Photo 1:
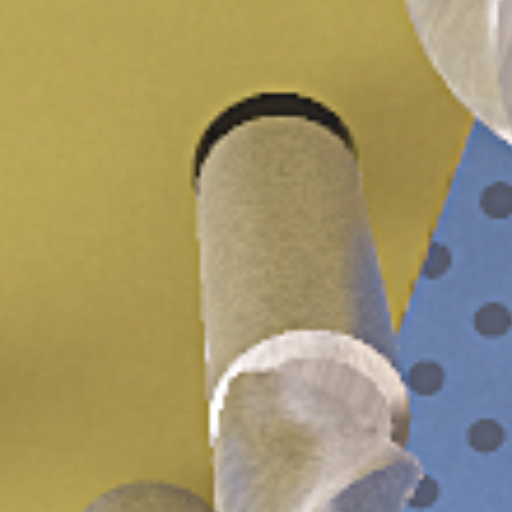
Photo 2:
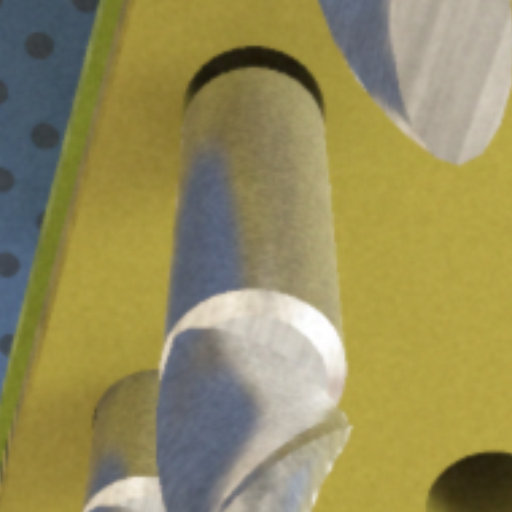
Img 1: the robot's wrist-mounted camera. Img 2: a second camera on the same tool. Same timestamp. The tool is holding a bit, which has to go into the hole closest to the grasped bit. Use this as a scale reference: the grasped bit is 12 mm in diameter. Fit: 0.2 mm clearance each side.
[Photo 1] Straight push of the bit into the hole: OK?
Yes. It's lined up and straight, so push it straight in.
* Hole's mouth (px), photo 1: (276, 171)
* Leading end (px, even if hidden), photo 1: (278, 188)
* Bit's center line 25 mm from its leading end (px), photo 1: (296, 320)
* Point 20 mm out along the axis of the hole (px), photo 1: (289, 272)
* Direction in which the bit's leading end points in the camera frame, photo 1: [0.00, -0.37, 0.93]
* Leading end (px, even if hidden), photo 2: (253, 129)
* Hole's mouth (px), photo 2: (253, 113)
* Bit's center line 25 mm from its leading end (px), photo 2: (253, 261)
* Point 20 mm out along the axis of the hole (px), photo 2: (253, 211)
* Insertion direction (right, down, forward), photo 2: [0.00, -0.42, 0.91]
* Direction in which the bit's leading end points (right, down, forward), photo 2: [0.00, -0.43, 0.90]
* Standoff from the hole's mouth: 3.5 mm
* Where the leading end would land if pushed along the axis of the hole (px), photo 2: (253, 113)
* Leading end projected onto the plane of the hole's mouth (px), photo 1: (276, 171)
